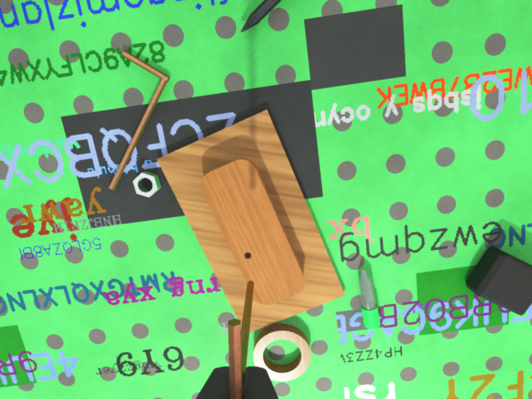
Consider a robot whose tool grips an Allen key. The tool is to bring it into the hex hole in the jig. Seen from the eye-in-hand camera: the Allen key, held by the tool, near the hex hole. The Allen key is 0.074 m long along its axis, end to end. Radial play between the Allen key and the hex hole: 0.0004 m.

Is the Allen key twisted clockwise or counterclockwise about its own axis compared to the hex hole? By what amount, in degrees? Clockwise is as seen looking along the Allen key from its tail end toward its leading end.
Hard to tell from this view: probably between 56 deg clockwise and 15 deg clockwise. A closer look or another angle would help.
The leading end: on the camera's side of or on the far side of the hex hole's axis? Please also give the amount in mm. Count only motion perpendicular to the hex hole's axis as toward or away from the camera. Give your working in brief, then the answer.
Leading end at (250, 283), hex hole at (247, 255)
Gap along the axis ≈ 33.4 mm
Pushed straight in, it lands at (254, 257)
Its miss has a component of 0.7 px away from the camera
Scale that way ≈ 1.61 px/mm
Offset = 0.7 / 1.61 = 0.4 mm
=> 0.4 mm to the far side
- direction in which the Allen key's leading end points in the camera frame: [0.00, -0.21, 0.98]
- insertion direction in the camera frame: [0.00, -0.21, 0.98]
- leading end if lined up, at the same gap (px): (243, 281)
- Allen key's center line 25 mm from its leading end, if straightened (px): (247, 311)
